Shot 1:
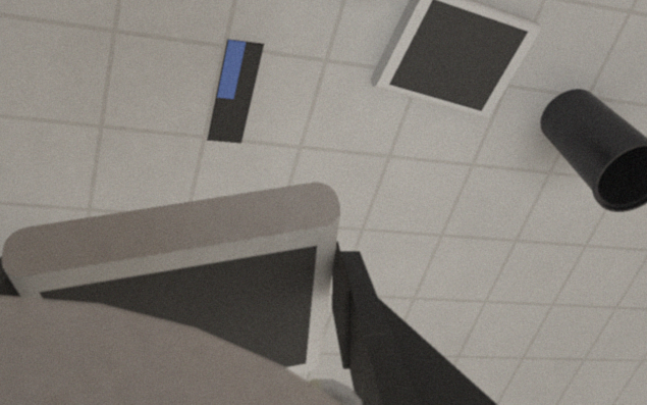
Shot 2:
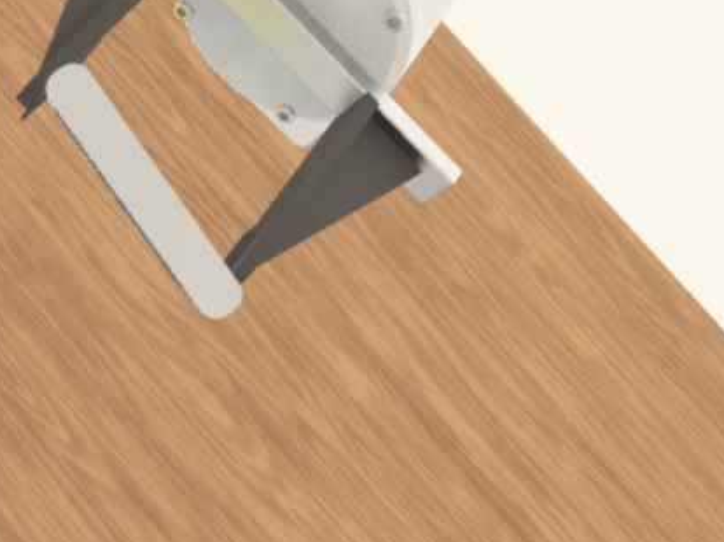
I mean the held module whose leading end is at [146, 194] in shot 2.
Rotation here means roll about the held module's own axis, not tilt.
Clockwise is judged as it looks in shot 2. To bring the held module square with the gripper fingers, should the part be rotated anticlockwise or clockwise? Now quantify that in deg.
11° anticlockwise

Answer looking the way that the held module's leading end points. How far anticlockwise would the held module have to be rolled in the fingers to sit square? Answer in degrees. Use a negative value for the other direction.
-11

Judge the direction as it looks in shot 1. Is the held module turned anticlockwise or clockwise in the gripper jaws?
Anticlockwise
